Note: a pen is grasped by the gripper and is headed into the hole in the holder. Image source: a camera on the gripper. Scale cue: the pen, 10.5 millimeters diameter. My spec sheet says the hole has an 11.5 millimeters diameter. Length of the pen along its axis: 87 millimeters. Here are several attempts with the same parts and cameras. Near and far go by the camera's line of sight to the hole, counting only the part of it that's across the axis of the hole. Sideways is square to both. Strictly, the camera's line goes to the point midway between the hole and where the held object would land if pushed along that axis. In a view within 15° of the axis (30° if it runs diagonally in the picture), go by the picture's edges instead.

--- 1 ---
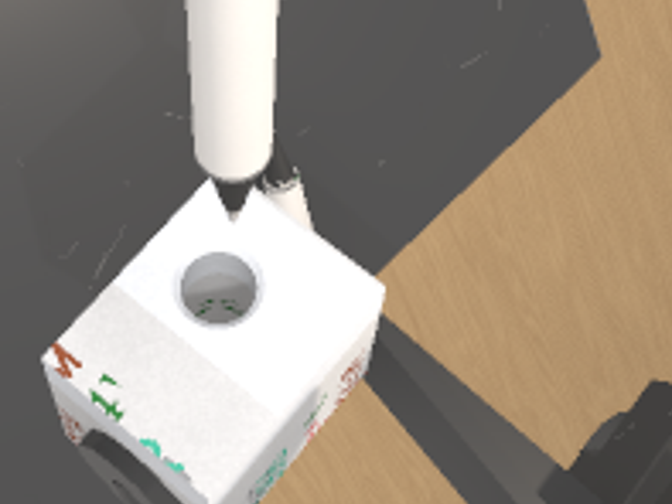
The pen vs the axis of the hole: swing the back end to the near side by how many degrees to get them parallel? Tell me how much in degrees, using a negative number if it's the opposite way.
0.6
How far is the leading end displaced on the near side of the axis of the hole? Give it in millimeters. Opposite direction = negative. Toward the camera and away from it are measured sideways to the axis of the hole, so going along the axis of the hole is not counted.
-8.5
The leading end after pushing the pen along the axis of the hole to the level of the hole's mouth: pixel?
(233, 231)
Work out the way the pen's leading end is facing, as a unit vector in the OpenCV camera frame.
[-0.01, 0.51, 0.86]

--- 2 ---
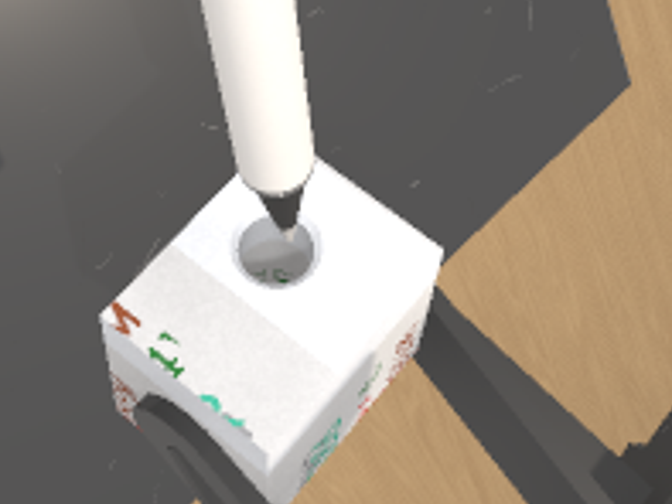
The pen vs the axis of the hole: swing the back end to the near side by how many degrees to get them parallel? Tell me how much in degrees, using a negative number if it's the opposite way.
0.0
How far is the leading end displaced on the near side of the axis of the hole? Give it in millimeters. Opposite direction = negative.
-0.1
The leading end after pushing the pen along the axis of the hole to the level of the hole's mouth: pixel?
(288, 246)
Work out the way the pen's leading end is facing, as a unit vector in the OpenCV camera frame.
[0.09, 0.54, 0.83]

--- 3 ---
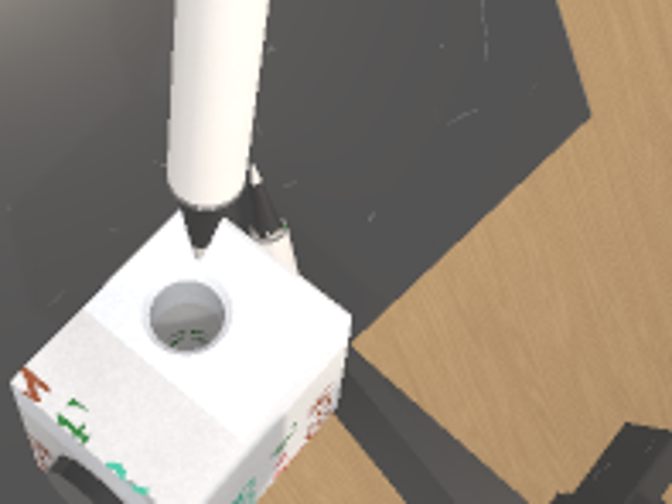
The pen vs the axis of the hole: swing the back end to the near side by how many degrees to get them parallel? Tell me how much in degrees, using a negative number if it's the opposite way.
2.5
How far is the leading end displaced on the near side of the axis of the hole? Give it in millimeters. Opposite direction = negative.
-3.7
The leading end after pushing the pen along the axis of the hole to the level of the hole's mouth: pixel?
(199, 288)
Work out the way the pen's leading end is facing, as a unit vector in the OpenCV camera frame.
[-0.07, 0.58, 0.81]

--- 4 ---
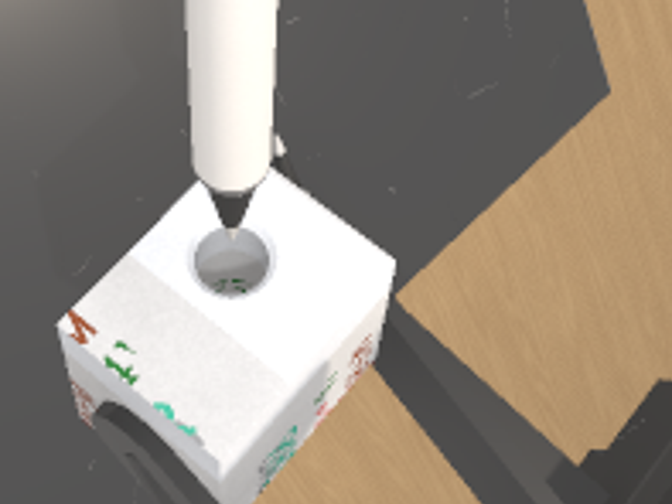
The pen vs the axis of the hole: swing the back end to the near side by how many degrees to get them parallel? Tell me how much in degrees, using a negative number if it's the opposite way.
0.0
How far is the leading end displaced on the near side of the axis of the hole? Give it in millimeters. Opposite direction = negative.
0.0
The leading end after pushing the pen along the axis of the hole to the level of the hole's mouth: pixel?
(231, 256)
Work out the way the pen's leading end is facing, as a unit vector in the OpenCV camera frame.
[-0.01, 0.54, 0.84]

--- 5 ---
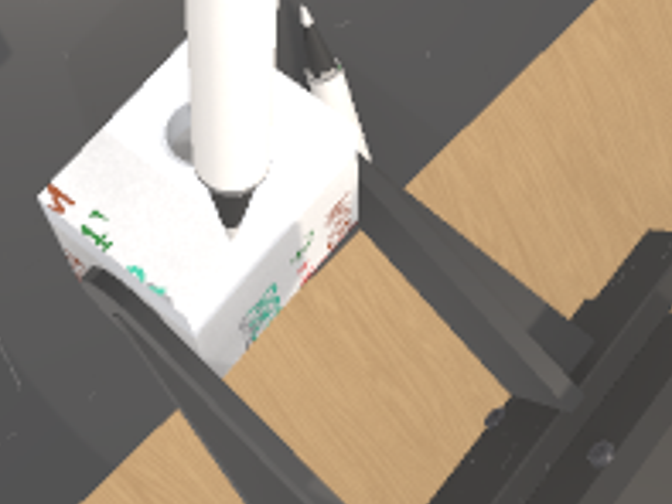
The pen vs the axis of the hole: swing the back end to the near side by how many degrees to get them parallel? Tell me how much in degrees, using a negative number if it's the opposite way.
3.7
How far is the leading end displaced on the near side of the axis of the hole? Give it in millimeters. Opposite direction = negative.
23.0
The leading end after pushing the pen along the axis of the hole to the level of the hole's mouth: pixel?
(236, 258)
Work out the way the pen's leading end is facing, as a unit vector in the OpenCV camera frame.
[-0.01, 0.54, 0.84]

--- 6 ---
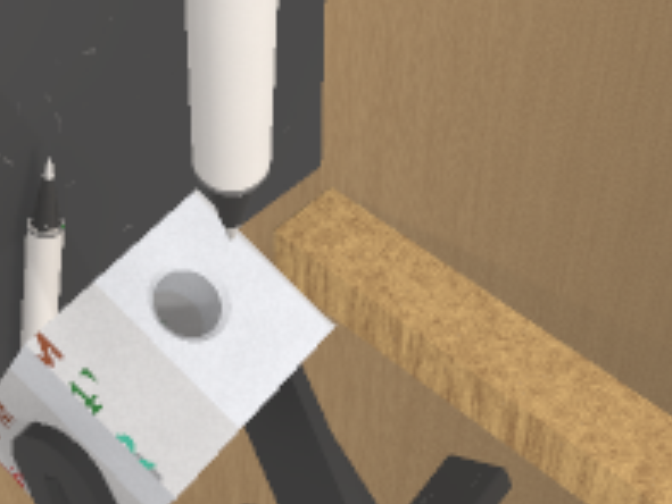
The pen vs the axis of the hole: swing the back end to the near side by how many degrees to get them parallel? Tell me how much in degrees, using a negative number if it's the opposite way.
-12.6
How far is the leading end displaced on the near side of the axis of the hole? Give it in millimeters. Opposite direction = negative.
-1.0
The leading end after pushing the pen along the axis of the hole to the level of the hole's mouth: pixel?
(187, 290)
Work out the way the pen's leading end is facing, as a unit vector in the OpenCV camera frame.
[-0.01, 0.54, 0.84]

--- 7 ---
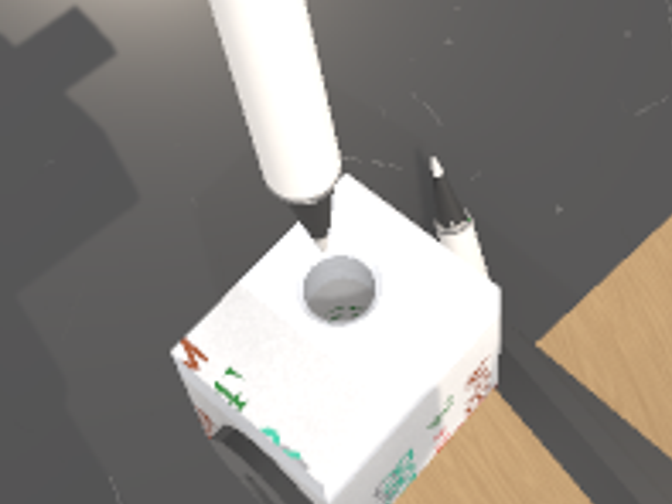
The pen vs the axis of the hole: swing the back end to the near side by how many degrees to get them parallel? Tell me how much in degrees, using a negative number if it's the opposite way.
1.5
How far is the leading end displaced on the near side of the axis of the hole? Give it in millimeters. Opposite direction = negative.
1.6
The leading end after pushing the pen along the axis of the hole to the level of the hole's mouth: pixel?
(332, 296)
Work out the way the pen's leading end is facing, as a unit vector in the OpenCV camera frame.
[0.16, 0.56, 0.81]

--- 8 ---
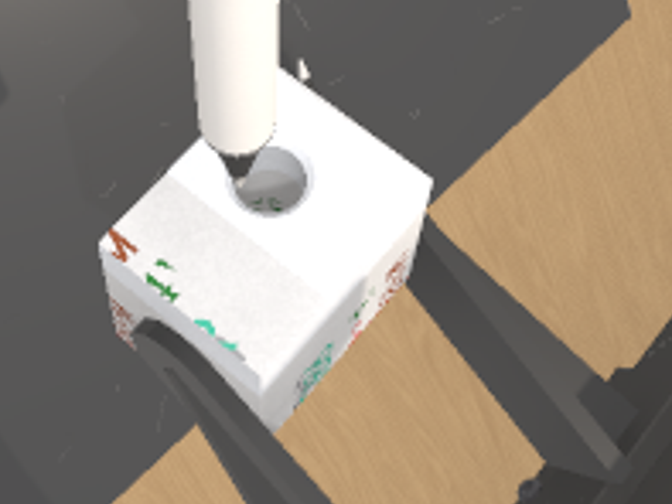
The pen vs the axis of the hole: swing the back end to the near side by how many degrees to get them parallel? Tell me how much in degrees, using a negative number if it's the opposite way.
-3.9
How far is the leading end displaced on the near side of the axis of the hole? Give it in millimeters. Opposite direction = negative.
2.7
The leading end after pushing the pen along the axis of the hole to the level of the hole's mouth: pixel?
(239, 191)
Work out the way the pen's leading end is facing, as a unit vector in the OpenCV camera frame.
[0.00, 0.44, 0.90]
